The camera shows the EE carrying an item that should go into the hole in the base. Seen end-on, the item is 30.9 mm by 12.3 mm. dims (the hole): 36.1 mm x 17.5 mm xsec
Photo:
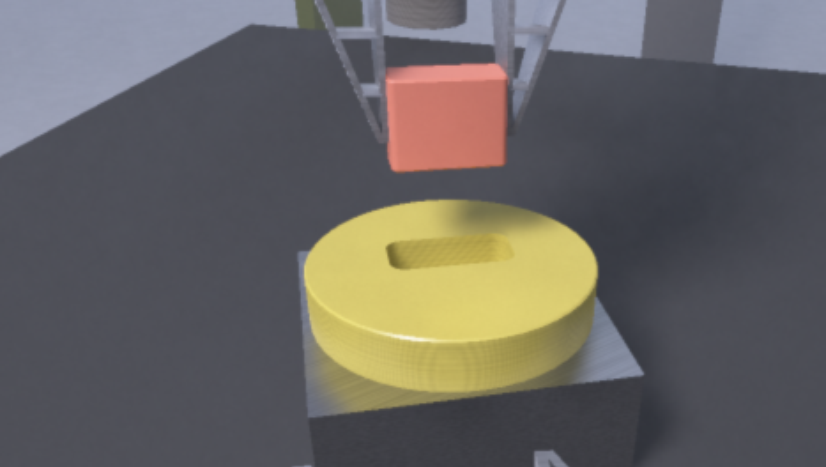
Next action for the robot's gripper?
It's lined up and straight, so push it straight in.
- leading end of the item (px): (447, 161)
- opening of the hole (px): (450, 250)
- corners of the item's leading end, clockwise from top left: (389, 156), (496, 150), (505, 165), (394, 172)
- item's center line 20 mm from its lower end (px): (445, 87)
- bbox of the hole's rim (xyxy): [384, 232, 518, 271]
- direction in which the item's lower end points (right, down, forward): [-0.04, 0.83, 0.56]
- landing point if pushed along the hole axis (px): (449, 250)
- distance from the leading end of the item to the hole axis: 0 mm
